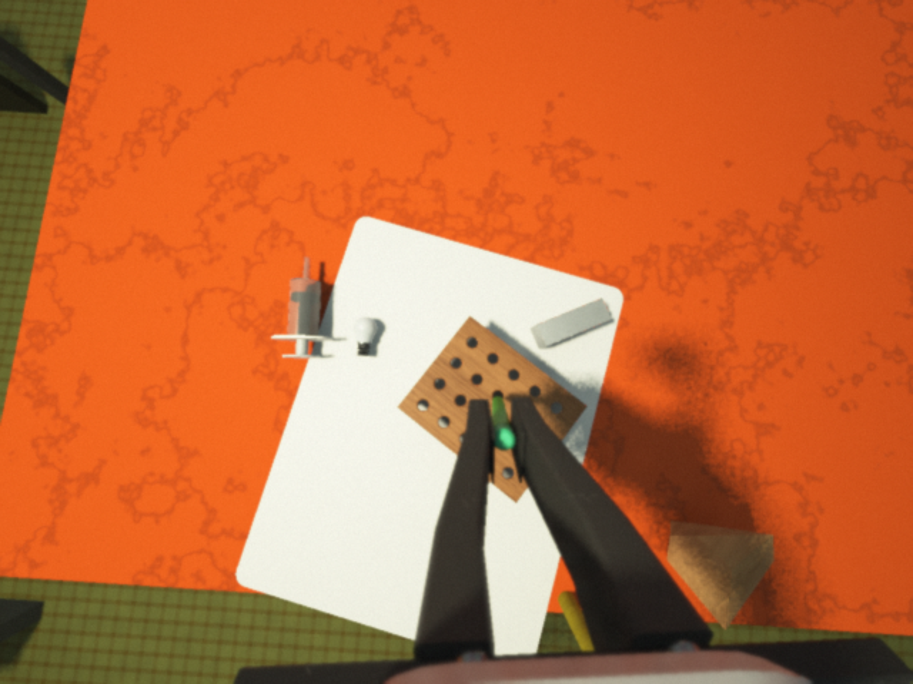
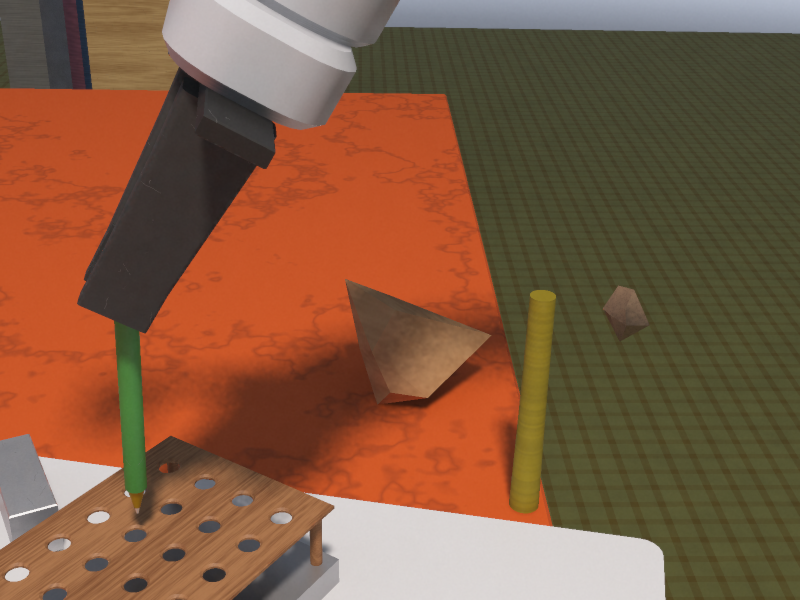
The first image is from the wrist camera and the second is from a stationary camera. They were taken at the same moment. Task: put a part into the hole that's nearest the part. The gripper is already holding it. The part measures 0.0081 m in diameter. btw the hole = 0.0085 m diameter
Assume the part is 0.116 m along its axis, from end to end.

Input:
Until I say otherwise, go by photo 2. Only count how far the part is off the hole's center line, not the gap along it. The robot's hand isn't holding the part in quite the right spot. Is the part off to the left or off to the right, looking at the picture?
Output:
It's off to the right.

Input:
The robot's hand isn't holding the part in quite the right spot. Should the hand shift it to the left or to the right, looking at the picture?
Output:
It should shift it to the left.

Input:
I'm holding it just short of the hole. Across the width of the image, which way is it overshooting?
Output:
To the right.

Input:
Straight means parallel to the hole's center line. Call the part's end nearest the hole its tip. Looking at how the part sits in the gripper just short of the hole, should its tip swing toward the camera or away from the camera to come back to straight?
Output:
Its tip should swing 7° toward the camera.

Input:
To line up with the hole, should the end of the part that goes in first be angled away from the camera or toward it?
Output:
toward

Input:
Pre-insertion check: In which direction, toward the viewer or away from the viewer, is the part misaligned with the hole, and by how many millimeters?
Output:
Toward the viewer, 2 mm

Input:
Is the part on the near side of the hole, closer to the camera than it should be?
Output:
Yes

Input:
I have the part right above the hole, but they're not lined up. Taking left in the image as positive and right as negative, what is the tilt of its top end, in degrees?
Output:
-2°

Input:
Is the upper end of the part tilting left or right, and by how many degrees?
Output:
Right, 2 degrees
